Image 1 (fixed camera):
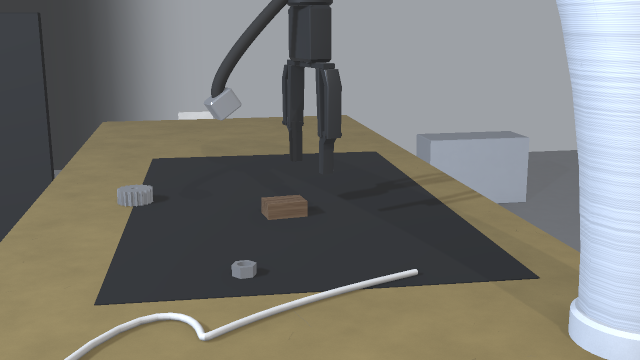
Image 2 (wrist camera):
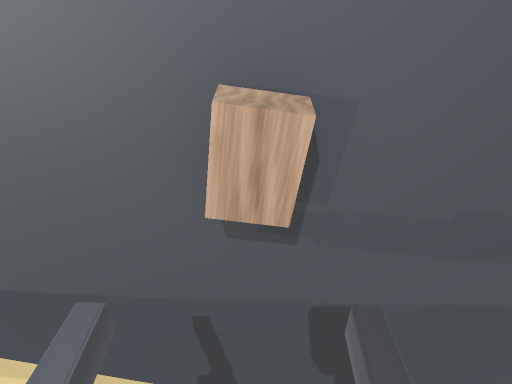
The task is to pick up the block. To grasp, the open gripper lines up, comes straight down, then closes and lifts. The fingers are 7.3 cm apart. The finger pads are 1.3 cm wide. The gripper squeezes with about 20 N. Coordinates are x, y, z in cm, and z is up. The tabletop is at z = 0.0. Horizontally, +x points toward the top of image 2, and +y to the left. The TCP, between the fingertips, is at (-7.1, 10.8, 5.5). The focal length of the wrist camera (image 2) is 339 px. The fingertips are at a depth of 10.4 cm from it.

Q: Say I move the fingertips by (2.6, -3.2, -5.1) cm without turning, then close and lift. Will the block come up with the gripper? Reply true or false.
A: false
